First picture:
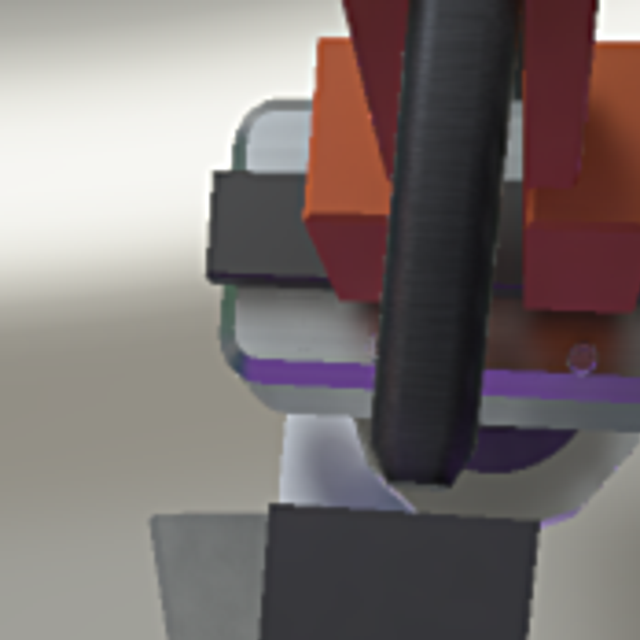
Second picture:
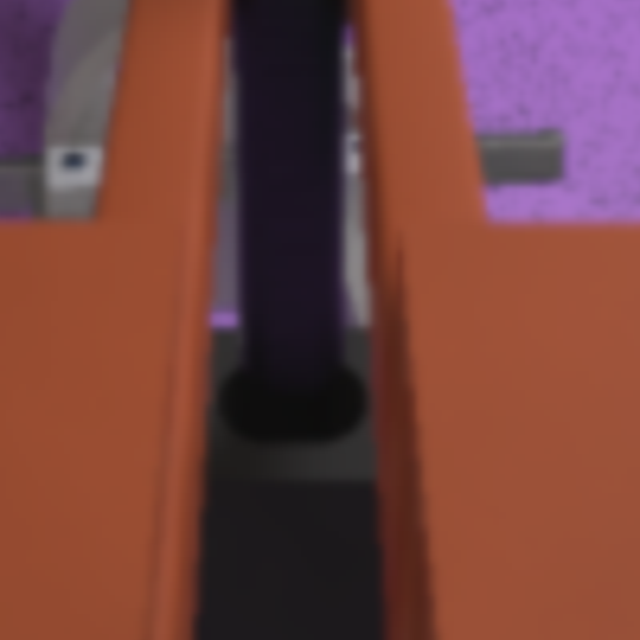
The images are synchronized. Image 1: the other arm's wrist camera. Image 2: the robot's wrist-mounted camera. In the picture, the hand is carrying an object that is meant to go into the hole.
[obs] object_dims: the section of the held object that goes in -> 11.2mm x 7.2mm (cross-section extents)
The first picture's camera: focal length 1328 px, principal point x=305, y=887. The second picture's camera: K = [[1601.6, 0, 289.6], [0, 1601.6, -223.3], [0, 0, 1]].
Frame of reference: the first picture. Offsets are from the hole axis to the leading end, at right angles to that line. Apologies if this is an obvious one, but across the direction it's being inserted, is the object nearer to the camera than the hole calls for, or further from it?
further
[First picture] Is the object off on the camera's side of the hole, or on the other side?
the other side
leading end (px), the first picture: x=418, y=487
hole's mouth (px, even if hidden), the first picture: x=412, y=526
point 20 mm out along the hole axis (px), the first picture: x=431, y=319
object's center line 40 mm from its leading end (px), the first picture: x=458, y=67
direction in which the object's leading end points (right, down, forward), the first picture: [-0.09, 0.98, 0.15]
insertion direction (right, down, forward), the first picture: [-0.08, 0.98, 0.15]
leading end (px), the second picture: x=292, y=384
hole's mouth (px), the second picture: x=292, y=399
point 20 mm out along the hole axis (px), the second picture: x=292, y=254
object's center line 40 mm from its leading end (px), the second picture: x=290, y=71
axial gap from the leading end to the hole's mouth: 0.0042 m
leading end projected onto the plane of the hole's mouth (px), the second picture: x=292, y=414
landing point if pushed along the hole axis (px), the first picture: x=414, y=528
